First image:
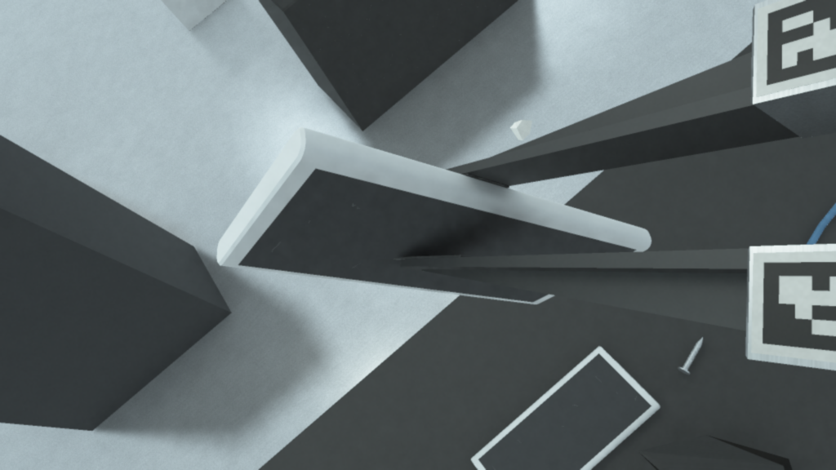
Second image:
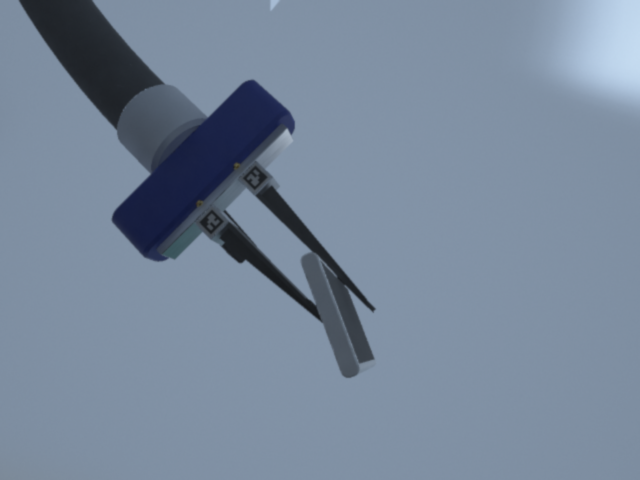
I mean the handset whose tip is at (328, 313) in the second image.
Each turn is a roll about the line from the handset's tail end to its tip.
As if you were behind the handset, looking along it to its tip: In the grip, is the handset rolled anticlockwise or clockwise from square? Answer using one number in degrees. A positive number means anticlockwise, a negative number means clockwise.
24.5
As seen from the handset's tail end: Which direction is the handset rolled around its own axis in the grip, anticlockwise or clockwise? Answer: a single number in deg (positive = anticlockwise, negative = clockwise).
24.5
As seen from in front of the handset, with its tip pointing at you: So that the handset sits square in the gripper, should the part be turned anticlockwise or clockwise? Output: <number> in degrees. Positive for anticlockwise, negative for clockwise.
24.5
